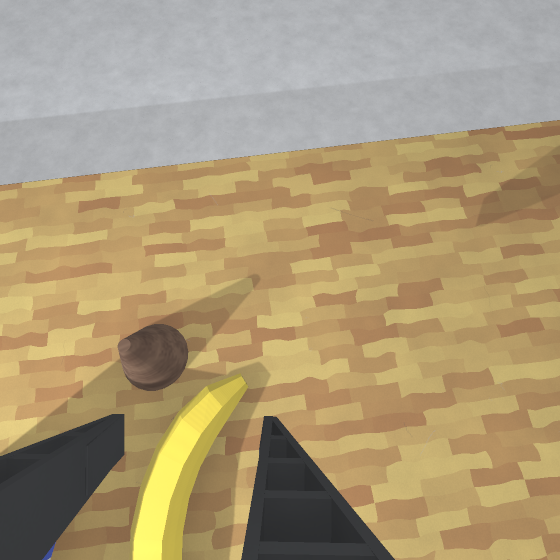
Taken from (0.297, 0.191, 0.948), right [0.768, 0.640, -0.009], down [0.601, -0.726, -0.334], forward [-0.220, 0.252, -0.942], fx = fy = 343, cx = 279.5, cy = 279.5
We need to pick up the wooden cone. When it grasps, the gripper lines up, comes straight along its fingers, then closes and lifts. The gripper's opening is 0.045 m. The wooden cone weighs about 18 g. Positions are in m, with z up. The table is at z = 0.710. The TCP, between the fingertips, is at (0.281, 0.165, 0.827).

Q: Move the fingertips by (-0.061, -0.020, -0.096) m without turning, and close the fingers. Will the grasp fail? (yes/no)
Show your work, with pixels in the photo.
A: Open fingertips: (102, 378) and (176, 379)
Their height above the table: 0.021 m
Way in: clear.
The fingers overlap it by 0.005 m from their tips.
They meet a corner or a slope.
That's too steep for friction to hold.
Answer: yes

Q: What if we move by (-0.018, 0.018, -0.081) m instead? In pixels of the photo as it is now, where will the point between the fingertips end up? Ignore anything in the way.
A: (228, 372)

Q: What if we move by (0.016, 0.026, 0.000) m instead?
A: (282, 403)
